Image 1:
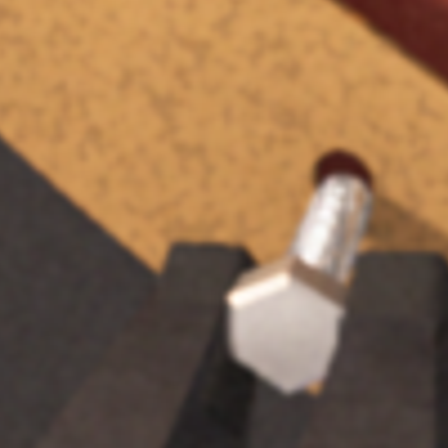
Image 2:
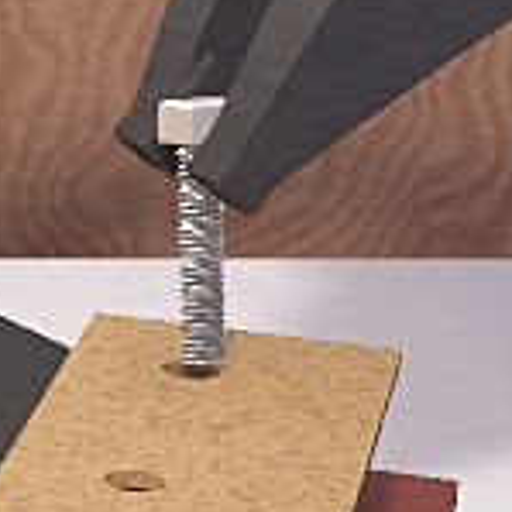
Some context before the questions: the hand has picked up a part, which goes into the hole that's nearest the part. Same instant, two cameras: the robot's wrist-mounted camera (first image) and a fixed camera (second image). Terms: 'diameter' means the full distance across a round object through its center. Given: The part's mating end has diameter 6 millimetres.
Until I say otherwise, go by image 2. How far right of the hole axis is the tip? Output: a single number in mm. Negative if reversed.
1.6
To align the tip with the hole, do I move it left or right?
Left
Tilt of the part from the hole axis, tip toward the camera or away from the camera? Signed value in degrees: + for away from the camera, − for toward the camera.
-10.5
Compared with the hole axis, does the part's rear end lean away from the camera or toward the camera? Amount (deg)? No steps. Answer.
Away, 10.5°
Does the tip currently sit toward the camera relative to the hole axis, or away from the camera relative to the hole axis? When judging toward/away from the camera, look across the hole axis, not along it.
Away
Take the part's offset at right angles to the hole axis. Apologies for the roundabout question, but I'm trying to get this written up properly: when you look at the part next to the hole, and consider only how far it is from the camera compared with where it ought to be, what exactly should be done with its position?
Move it closer to the camera
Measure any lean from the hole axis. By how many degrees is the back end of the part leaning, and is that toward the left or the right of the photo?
5.5°, toward the left.
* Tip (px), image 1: (344, 201)
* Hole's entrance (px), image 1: (342, 181)
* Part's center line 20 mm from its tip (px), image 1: (312, 275)
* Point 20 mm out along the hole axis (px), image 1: (266, 248)
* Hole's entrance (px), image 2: (190, 370)
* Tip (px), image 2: (204, 363)
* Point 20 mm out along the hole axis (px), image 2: (202, 217)
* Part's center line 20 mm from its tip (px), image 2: (201, 205)
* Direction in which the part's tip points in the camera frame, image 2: [0.03, 1.00, 0.07]
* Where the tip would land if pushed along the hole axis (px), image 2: (203, 368)
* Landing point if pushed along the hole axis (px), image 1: (346, 199)
